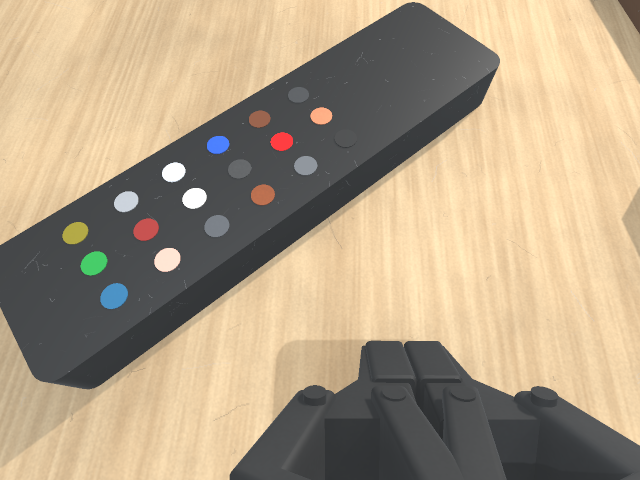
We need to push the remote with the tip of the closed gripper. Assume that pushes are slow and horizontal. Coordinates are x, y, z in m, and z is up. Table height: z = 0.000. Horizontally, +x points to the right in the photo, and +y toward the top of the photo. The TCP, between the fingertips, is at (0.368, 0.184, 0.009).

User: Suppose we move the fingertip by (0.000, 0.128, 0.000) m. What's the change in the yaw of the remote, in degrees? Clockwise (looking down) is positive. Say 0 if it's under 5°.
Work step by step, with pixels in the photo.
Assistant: The push goes from (402, 373) to (372, 35).
In the photo, it goes mostly up.
The center of mass is at (275, 165).
The push's line passes right of the center of mass.
Pushing up, right of the center of mass, turns it counterclockwise.
Answer: -29
